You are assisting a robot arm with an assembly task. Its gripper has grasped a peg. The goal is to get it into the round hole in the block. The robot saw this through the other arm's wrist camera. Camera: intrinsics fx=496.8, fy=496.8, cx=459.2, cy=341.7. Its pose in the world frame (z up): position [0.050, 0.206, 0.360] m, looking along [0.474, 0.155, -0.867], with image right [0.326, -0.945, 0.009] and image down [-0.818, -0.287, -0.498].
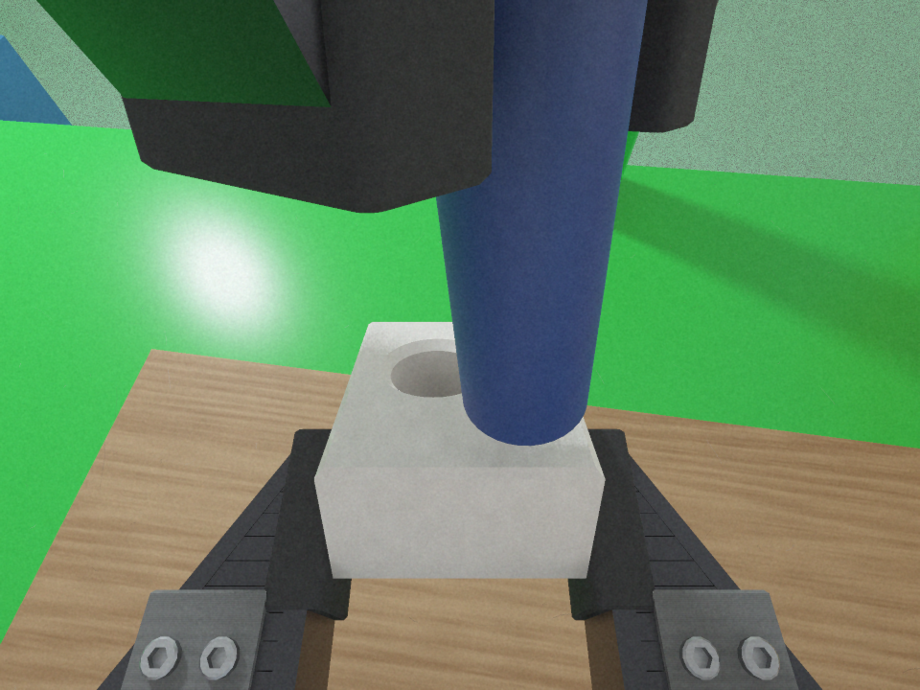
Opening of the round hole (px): (435, 365)
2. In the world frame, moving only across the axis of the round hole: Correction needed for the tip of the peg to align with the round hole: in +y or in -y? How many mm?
+y, 19 mm
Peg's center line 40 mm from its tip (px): (525, 64)
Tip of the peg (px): (524, 393)
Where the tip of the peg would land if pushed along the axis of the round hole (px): (519, 450)
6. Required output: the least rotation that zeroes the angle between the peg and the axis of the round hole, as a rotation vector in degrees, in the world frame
[-1, 16, -3]
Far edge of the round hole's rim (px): (438, 343)
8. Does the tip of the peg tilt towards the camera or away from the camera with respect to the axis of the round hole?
Away
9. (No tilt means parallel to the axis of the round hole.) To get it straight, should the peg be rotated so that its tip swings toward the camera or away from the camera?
Toward the camera
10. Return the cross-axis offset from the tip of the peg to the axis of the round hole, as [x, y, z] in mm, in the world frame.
[14.6, 18.7, -12.1]
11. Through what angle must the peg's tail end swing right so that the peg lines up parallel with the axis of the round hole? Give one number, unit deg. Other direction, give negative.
5
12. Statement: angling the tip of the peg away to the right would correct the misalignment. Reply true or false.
false
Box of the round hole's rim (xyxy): [389, 343, 481, 391]
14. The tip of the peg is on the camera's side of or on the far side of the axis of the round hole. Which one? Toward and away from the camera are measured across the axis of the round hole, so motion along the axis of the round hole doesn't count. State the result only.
Camera's side
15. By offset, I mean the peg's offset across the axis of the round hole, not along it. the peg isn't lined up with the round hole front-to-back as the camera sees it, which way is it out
forward, toward the camera
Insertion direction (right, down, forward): [0.00, 0.87, 0.49]
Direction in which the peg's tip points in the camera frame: [0.09, 0.71, 0.70]
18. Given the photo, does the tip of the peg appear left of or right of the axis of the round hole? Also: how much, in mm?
Right, 14 mm
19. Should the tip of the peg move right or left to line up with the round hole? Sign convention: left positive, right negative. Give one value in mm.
14
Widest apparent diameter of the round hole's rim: 91 px
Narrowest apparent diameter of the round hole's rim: 48 px
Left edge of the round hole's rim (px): (390, 364)
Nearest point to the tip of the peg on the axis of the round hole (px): (434, 316)
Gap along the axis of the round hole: 10 mm
